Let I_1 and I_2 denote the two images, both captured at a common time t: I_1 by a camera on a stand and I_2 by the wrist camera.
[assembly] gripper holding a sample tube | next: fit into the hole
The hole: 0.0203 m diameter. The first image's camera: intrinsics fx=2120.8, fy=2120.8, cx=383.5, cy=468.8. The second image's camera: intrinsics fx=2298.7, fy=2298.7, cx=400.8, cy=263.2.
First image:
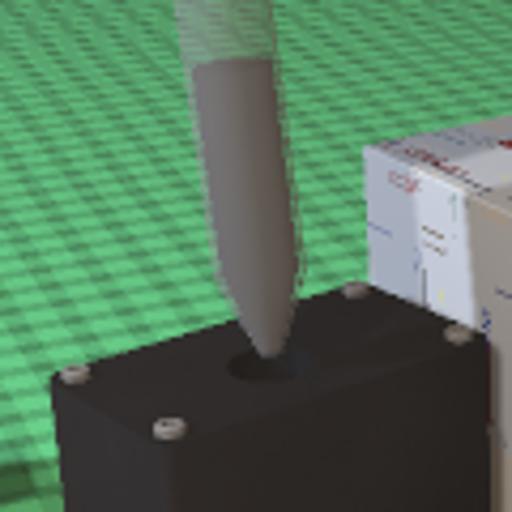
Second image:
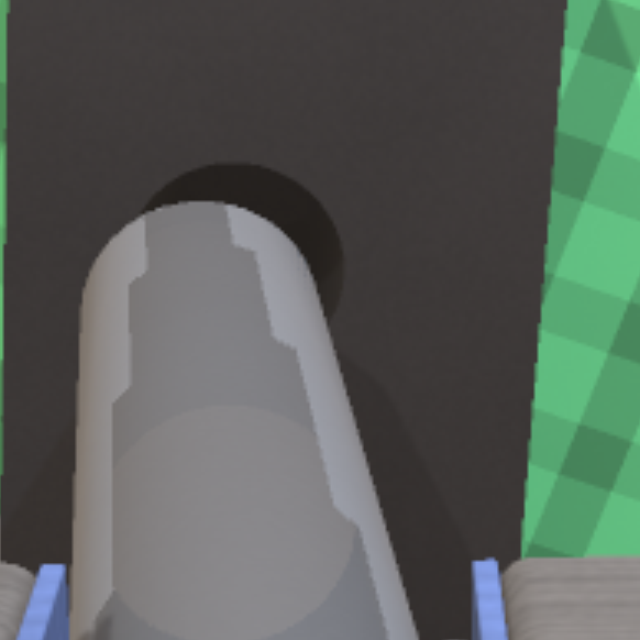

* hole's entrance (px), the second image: (234, 269)
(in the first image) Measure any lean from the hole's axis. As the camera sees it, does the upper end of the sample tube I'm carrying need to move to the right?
Yes
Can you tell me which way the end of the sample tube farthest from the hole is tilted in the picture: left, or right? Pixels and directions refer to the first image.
Left
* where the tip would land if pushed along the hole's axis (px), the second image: (196, 242)
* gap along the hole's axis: 4 mm
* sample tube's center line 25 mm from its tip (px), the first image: (255, 240)
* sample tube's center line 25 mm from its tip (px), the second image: (203, 343)
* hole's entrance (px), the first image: (272, 364)
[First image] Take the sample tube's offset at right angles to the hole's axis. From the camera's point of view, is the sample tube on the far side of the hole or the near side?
The near side
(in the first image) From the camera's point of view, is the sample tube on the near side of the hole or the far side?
The near side.
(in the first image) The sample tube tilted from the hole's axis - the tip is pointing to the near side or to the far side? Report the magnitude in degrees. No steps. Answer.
5° to the near side
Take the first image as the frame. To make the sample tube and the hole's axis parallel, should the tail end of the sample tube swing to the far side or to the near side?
near side
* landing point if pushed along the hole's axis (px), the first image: (272, 371)
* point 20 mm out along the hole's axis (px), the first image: (266, 277)
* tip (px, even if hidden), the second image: (192, 255)
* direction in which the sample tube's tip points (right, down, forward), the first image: [0.11, 0.93, 0.35]
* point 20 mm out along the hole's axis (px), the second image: (221, 337)
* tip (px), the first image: (271, 353)
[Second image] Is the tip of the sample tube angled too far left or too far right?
Too far left
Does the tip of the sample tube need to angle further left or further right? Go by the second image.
Further right
